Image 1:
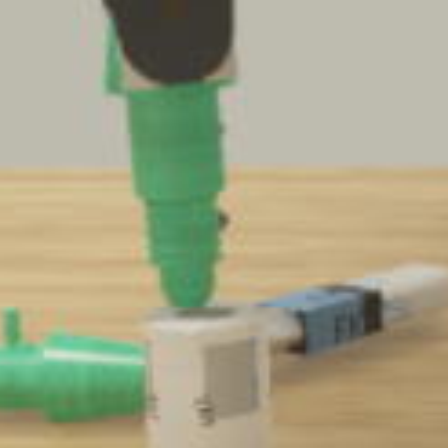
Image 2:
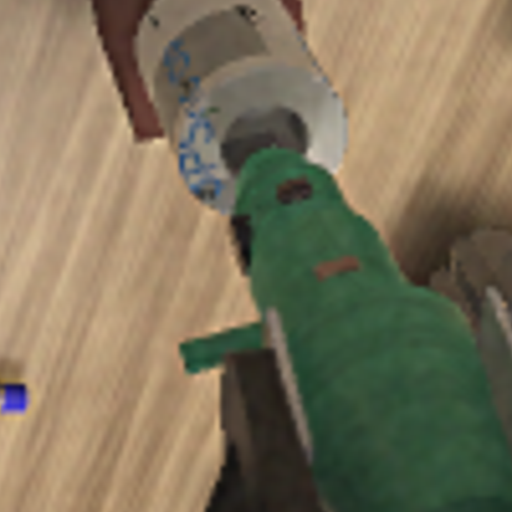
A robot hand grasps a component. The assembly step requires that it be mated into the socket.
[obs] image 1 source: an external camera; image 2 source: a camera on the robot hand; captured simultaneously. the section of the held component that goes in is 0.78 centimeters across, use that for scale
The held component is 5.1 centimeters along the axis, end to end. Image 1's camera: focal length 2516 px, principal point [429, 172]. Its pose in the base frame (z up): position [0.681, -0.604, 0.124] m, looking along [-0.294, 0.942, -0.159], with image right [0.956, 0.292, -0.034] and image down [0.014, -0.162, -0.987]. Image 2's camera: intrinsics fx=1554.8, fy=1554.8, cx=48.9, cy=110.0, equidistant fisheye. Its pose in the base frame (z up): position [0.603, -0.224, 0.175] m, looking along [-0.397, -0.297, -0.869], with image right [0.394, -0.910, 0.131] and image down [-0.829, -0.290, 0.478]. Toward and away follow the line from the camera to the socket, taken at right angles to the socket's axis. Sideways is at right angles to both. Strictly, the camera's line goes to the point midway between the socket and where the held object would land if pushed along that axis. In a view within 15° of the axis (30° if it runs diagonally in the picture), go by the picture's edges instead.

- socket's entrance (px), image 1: [204, 313]
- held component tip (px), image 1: [189, 304]
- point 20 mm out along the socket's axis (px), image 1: [197, 171]
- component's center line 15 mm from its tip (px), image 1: [180, 198]
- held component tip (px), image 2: [268, 170]
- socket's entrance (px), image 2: [265, 145]
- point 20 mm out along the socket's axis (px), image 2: [322, 261]
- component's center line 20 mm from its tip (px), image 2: [329, 295]
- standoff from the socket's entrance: 1 mm
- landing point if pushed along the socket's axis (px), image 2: [264, 163]
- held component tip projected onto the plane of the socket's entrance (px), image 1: [190, 314]
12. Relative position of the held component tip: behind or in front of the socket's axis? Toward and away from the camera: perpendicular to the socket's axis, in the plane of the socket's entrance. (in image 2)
behind
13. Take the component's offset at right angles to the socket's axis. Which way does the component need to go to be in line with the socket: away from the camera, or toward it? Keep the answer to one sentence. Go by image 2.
It needs to go toward the camera.
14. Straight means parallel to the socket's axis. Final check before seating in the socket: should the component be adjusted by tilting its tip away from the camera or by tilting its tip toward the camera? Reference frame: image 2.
It should be adjusted by tilting its tip 2° away from the camera.
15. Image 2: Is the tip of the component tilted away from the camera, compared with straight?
No
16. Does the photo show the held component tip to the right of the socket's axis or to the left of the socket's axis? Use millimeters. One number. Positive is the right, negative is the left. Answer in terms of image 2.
-1
